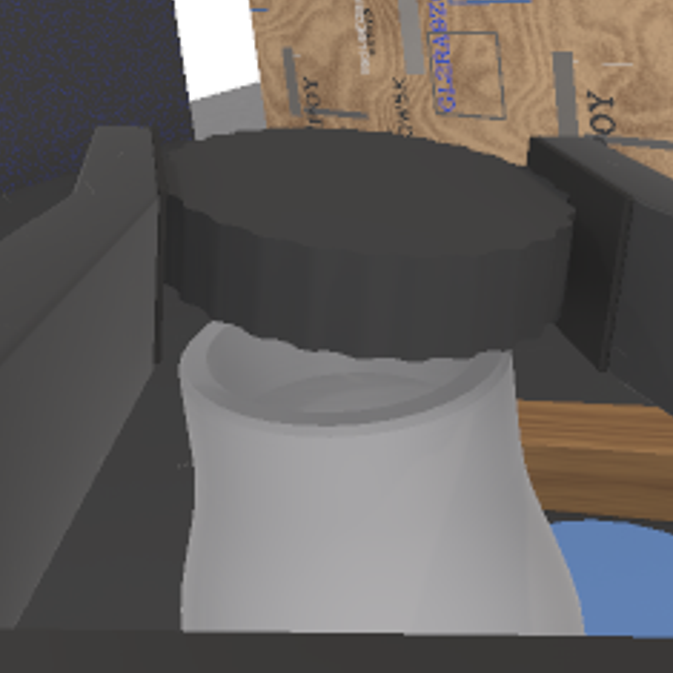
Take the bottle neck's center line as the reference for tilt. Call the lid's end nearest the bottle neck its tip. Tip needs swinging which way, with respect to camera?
Toward the camera.

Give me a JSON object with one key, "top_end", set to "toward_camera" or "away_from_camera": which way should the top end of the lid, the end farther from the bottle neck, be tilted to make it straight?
{"top_end": "away_from_camera"}

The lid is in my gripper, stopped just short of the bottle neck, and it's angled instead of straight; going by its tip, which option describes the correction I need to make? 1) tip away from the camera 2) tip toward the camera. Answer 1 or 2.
2

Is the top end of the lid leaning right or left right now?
Right

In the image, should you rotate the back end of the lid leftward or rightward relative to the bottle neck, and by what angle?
Leftward, 11°

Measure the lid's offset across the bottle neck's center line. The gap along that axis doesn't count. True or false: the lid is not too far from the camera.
True

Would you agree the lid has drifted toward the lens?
Yes

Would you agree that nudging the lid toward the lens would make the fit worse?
Yes

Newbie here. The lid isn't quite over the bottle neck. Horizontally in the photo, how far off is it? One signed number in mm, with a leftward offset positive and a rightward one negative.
-3.2 mm

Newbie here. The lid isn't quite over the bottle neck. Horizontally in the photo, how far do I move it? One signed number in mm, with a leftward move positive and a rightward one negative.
+3.2 mm

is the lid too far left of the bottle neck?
no
